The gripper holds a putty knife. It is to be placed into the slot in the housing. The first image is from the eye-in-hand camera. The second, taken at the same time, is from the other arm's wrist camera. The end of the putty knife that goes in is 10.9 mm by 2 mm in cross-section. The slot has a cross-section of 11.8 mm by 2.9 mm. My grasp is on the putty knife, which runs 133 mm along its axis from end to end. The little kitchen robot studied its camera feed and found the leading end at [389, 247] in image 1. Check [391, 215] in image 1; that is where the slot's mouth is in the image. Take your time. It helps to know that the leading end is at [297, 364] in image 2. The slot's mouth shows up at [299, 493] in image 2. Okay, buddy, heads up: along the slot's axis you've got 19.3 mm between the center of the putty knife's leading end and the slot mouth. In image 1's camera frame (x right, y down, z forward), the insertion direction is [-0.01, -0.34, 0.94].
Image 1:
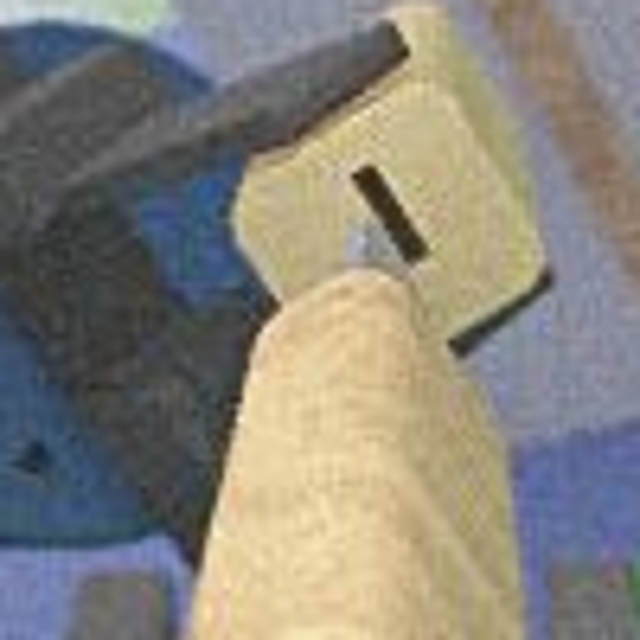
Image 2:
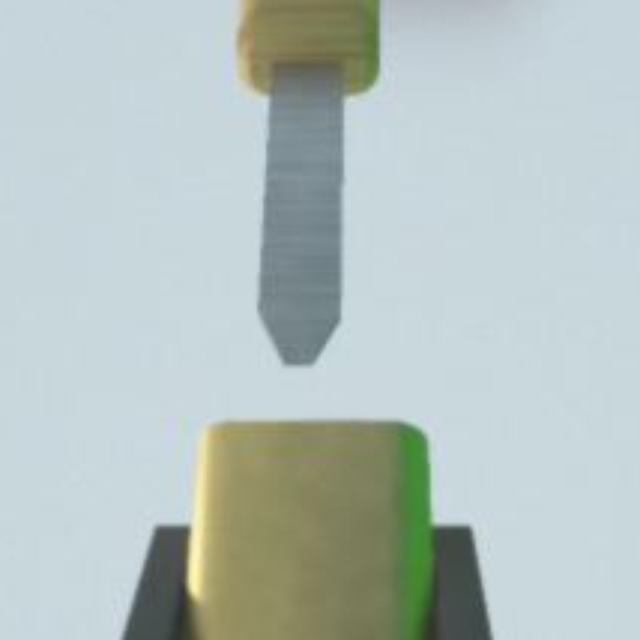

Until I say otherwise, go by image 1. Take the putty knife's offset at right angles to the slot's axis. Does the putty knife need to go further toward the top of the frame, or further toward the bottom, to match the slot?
Further toward the bottom
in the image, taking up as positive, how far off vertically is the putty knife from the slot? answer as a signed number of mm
+0.8 mm
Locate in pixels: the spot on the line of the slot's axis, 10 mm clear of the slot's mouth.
[389, 235]
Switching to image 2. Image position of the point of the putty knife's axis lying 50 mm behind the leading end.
[307, 90]
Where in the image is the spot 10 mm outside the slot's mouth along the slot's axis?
[301, 423]
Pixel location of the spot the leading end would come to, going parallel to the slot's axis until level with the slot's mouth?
[294, 495]
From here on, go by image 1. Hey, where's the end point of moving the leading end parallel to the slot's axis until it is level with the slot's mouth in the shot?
[391, 208]
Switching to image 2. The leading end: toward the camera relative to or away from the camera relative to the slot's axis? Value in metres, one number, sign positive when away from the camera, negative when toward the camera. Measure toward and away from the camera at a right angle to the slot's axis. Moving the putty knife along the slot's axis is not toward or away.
0.0005
